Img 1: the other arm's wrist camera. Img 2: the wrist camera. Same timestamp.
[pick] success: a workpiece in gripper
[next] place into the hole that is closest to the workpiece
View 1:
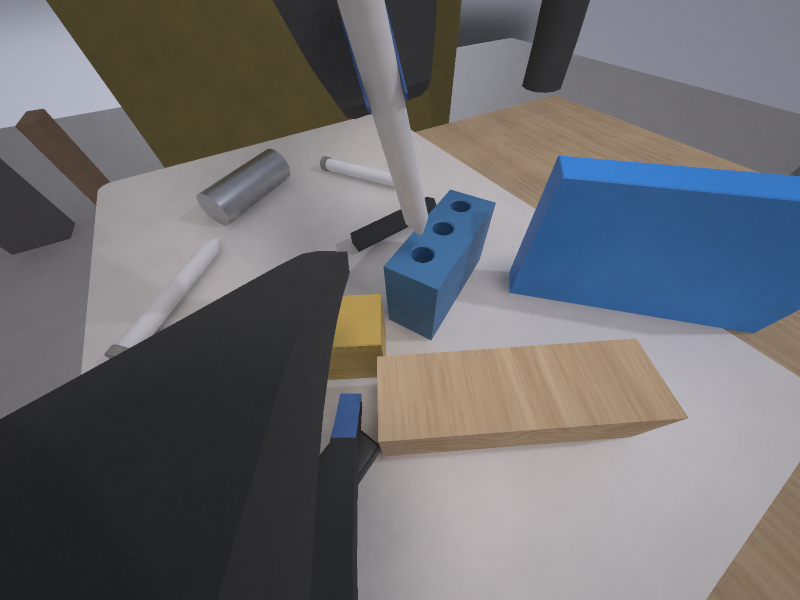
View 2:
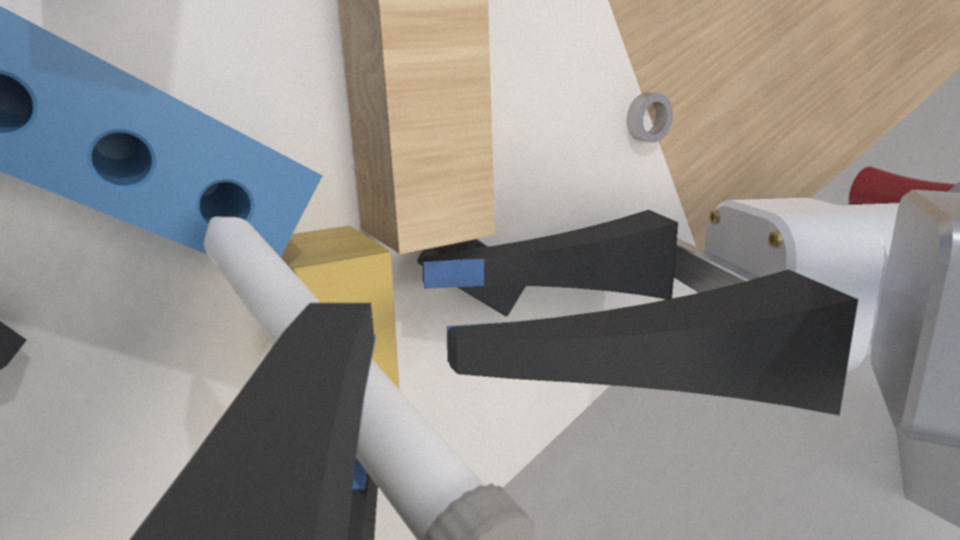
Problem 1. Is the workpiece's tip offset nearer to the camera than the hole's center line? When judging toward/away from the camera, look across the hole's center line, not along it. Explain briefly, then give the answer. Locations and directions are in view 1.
View 1: tip at (420, 232), hole at (422, 253)
View 2: tip at (215, 222), hole at (226, 206)
Let g be the gap along the axis, d the offset away from view 1's camera, and s the offset to the right in view 1
s ≈ -1.8 mm
In view 1 it looks 10.3 mm out along the axis: 0.73 g + 0.69 d + 0.01 s = 10.3
In view 2 it looks 1.4 mm out along the axis: 0.25 g - 0.61 d - 0.75 s = 1.4
Solving: g = 10.2 mm, d = 4.1 mm
Answer: No

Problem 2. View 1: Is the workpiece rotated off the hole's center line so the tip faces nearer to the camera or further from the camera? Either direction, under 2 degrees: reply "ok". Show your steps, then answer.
If it were straight, the workpiece would be seen about 51° from end-on
It's seen about 43° from end-on
Its back end leans 51 - 43 = 8° nearer to the camera, so its tip points further from the camera
Answer: Further

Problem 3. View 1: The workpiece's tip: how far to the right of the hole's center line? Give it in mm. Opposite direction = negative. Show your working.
Tip at (420, 232), hole at (422, 253)
Gap along the axis ≈ 10.4 mm
Pushed straight in, it lands at (419, 248)
Its miss has a component of 3.3 px to the left
Scale that way ≈ 1.87 px/mm
Offset = 3.3 / 1.87 = 1.8 mm
Answer: -1.8
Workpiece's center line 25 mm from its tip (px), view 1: (410, 193)
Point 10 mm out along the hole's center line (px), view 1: (423, 238)
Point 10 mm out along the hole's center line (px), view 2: (233, 214)
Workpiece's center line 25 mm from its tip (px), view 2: (254, 270)
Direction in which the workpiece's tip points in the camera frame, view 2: [-0.60, -0.44, 0.67]
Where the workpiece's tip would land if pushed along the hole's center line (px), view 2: (208, 213)
